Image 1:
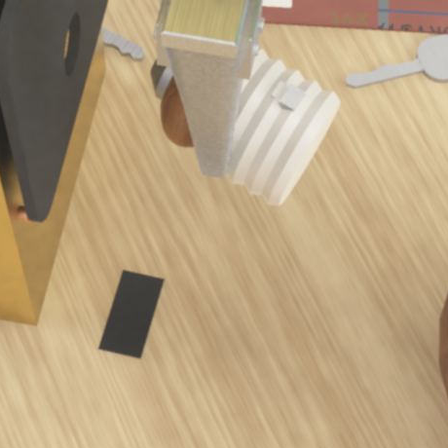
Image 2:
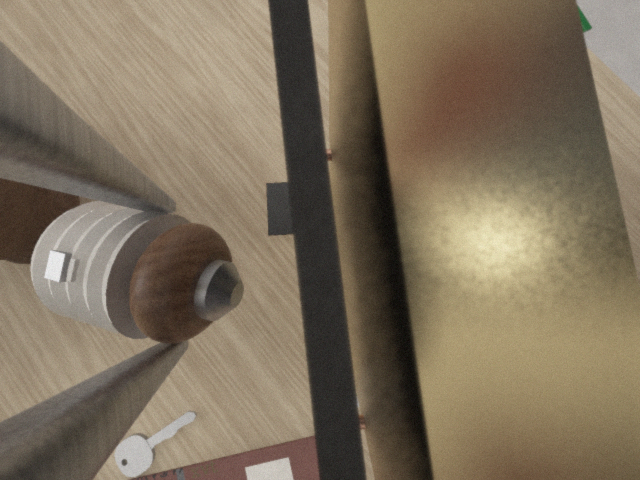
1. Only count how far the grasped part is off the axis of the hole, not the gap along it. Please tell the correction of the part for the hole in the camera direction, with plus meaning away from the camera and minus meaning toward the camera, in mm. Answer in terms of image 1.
-3.8 mm
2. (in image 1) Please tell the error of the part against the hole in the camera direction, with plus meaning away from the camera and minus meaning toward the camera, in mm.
+3.8 mm
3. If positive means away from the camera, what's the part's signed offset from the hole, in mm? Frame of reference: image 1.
+3.8 mm
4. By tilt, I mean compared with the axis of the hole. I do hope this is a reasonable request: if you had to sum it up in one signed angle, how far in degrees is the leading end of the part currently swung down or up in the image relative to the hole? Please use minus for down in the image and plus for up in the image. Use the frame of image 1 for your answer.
+21°
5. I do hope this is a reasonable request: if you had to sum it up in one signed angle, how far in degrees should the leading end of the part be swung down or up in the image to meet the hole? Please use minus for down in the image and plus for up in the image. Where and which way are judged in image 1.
-21°
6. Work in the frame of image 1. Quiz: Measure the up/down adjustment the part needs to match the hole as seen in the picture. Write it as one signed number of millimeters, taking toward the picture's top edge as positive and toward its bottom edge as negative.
+1.3 mm
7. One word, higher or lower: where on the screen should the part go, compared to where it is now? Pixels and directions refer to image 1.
higher
